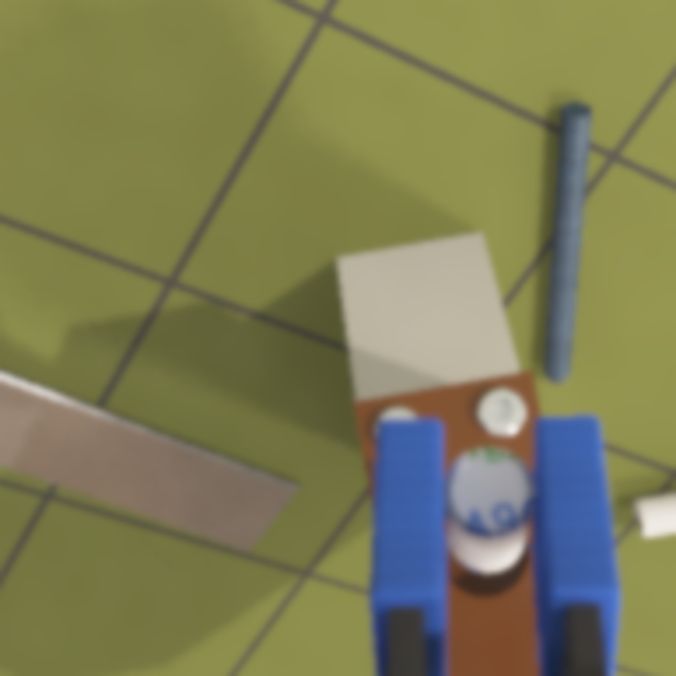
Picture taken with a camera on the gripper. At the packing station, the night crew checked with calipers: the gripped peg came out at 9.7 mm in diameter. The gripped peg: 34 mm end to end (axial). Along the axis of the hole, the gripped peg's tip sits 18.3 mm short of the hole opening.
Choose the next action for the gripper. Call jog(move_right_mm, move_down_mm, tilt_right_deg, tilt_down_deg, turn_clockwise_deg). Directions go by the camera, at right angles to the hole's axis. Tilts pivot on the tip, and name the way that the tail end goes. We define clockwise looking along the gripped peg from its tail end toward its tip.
jog(0.0, 0.1, 0, 0, 0)

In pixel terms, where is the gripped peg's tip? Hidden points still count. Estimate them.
(486, 534)

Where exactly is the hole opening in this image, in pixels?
(484, 552)

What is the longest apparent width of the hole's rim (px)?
90 px

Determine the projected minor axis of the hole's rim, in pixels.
88 px

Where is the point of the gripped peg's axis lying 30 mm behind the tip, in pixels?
(489, 496)

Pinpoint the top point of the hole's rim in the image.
(484, 508)

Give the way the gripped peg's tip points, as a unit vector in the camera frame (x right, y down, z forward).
[0.02, 0.25, 0.97]

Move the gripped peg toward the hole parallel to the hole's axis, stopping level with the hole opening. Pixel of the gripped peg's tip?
(484, 551)

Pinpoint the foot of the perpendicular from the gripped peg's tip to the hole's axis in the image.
(485, 534)
